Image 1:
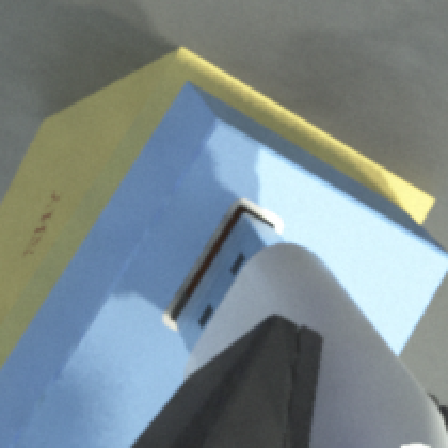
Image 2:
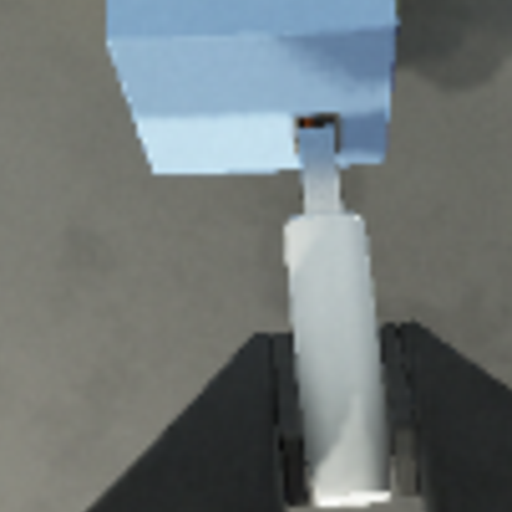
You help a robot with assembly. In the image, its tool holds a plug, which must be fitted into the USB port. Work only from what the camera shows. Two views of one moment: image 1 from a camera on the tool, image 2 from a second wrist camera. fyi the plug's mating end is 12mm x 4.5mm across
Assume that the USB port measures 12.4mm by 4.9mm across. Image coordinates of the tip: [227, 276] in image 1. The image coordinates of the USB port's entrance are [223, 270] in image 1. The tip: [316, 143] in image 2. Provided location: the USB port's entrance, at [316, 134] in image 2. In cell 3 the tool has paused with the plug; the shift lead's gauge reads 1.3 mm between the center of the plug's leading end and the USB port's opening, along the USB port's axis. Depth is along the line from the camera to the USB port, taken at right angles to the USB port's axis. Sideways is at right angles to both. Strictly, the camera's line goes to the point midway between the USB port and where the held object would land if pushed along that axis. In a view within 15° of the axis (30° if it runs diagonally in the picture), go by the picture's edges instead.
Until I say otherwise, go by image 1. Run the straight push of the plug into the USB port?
Yes. It's lined up and straight, so guide it straight in.
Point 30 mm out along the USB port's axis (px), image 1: [310, 419]
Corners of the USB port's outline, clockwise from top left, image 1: [239, 202], [278, 224], [208, 339], [167, 318]
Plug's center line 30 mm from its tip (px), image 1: [315, 429]
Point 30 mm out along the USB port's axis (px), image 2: [339, 361]
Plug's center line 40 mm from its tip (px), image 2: [347, 452]
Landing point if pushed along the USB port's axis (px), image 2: [315, 134]
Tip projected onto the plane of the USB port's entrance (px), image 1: [224, 271]
